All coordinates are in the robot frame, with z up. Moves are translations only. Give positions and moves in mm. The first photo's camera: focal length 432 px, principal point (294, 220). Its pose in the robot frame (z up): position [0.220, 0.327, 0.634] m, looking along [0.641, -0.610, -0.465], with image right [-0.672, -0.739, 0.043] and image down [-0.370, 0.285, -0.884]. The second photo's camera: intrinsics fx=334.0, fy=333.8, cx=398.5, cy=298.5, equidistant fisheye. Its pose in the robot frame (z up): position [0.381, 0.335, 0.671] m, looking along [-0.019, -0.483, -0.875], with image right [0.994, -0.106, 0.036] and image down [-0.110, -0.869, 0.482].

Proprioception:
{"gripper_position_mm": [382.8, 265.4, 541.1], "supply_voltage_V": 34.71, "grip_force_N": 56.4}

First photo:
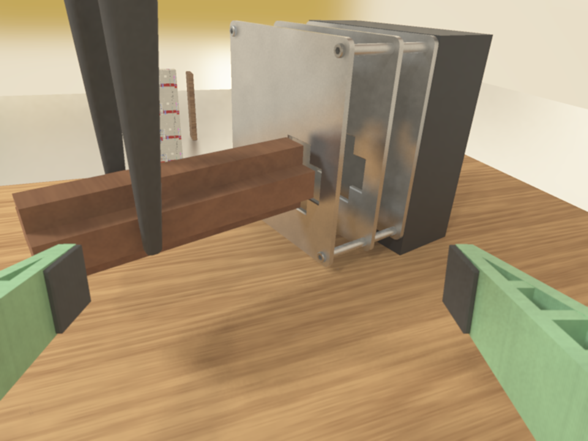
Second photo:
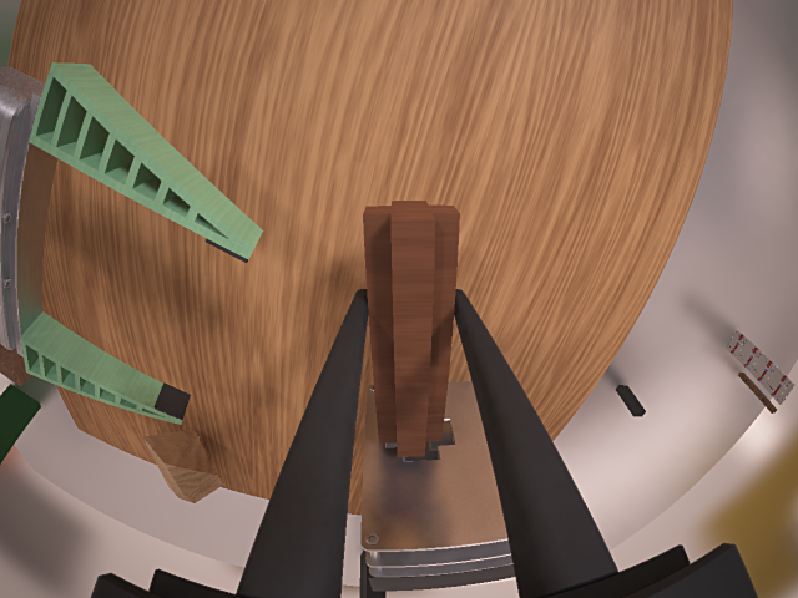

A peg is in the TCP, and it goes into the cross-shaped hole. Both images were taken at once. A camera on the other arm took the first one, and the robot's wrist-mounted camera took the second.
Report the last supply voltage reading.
34.71 V
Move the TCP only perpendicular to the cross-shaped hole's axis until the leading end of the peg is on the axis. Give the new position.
[388.9, 264.7, 536.2]
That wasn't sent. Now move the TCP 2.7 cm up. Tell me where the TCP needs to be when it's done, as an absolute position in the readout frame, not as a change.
[382.8, 265.4, 568.1]
